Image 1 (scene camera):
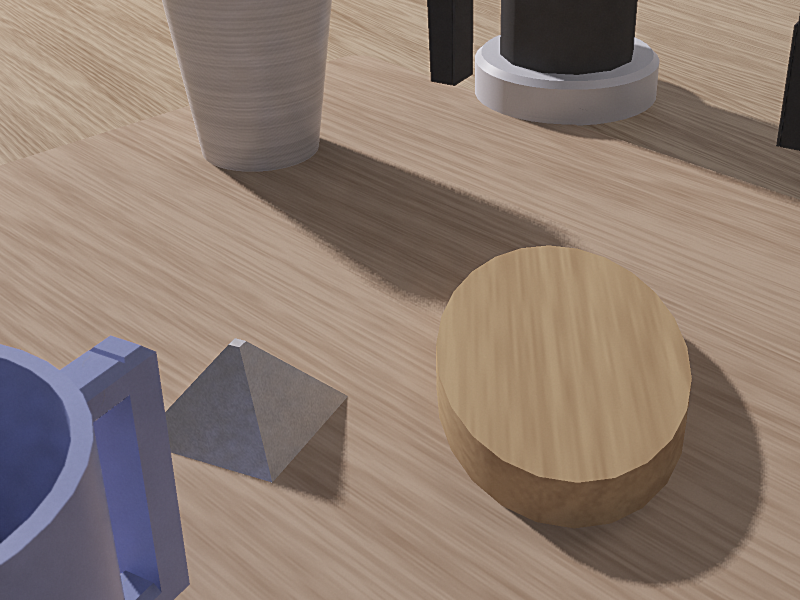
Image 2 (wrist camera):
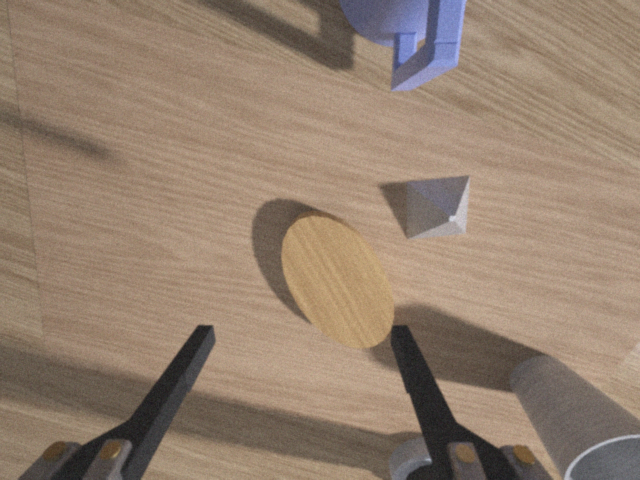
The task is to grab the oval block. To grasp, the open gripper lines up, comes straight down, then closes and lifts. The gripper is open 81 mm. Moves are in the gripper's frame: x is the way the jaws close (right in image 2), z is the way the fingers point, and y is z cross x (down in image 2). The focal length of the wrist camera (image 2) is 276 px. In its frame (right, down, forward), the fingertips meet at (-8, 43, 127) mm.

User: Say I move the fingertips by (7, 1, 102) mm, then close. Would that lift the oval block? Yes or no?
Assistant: No

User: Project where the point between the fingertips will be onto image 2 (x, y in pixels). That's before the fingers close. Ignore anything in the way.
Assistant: (320, 249)
